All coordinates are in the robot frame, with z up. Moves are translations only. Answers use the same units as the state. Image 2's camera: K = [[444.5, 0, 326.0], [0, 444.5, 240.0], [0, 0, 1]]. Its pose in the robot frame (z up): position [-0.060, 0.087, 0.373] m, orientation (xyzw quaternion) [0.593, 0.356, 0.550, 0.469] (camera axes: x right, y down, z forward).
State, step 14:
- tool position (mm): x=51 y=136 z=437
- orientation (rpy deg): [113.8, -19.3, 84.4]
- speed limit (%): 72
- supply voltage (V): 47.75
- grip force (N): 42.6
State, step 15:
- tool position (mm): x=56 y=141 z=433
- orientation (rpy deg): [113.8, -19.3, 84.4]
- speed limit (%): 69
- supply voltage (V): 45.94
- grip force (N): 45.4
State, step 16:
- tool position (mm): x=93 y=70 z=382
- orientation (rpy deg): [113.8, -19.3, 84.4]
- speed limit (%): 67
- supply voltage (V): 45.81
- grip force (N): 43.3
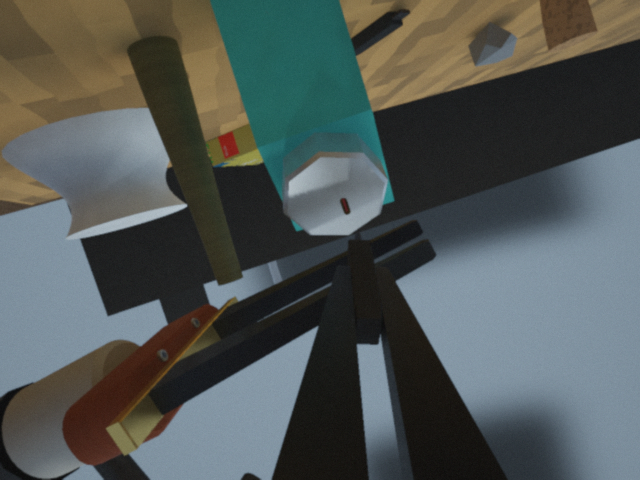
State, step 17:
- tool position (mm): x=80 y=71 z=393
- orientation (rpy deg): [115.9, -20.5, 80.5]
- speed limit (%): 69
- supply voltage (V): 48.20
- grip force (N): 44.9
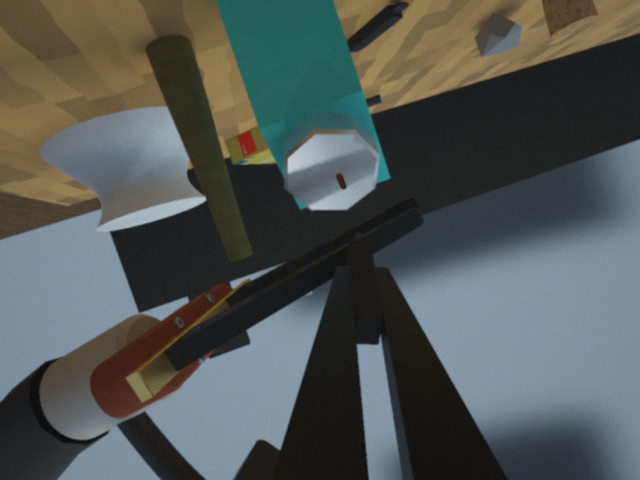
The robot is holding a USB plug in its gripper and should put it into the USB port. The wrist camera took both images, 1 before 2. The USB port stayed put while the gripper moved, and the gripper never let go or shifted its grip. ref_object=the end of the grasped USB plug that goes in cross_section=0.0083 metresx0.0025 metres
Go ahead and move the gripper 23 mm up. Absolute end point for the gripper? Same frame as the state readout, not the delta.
x=80 y=71 z=416
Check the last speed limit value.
69%
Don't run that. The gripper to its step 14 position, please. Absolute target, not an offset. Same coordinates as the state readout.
x=51 y=136 z=437
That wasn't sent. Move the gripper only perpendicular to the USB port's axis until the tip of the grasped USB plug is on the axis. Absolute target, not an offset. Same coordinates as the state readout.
x=77 y=70 z=390
